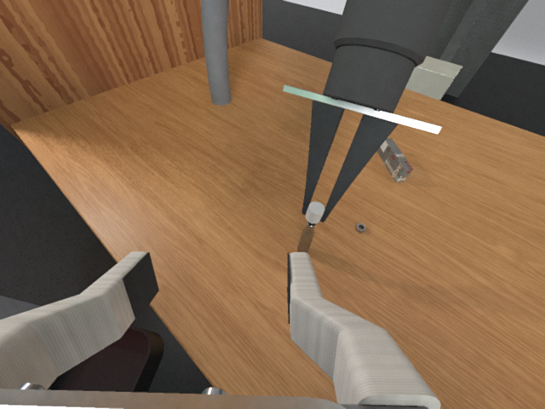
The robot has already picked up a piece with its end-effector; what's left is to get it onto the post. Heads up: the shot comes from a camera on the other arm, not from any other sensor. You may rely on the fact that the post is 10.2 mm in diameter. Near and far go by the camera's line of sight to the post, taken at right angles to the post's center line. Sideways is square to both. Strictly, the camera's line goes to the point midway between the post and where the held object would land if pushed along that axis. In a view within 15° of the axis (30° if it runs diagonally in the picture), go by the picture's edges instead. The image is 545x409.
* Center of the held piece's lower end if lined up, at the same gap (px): [313, 218]
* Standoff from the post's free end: 10 mm
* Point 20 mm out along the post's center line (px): [315, 213]
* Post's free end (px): [311, 222]
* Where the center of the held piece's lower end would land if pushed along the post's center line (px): [311, 222]
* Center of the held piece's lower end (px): [312, 217]

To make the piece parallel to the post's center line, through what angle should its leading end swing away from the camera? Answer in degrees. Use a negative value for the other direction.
2

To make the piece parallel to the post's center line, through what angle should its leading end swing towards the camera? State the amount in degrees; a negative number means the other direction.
-2
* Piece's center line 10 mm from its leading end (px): [314, 212]
